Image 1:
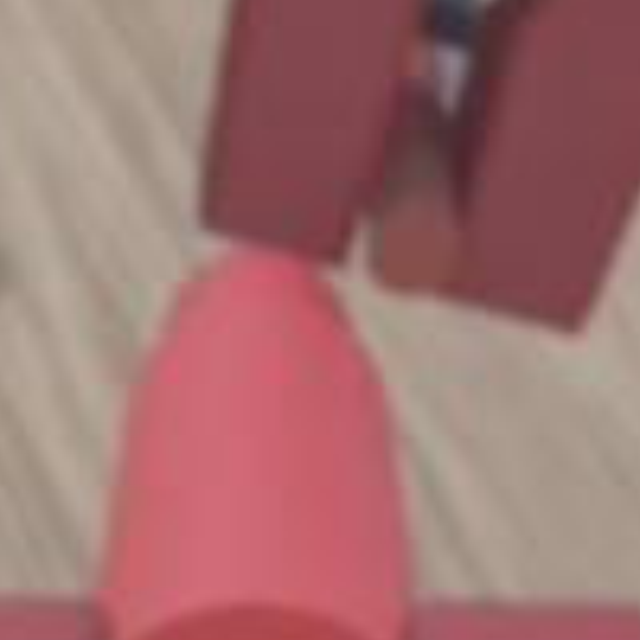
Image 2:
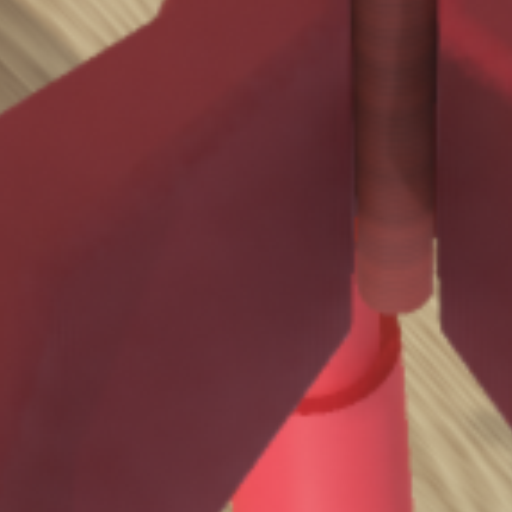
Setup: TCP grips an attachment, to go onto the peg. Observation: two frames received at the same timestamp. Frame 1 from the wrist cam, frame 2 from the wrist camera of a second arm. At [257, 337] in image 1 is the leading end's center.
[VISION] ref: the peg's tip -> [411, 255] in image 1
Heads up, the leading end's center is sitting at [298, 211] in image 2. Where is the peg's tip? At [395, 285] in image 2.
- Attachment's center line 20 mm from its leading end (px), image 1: [256, 459]
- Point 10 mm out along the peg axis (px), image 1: [413, 311]
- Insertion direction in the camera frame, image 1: [0.10, -0.36, 0.93]
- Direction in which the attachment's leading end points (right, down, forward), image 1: [0.07, -0.35, 0.93]
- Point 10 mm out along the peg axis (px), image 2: [396, 375]
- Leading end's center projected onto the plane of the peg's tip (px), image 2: [298, 208]
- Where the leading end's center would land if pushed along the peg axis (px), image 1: [258, 335]
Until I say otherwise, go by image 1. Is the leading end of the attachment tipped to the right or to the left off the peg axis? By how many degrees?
2 degrees left
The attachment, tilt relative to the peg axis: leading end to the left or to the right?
Left
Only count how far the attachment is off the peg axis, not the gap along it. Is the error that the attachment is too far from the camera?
Yes
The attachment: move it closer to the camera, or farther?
Closer
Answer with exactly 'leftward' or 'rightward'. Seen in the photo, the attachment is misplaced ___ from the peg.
leftward
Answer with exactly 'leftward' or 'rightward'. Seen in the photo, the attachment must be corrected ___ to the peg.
rightward
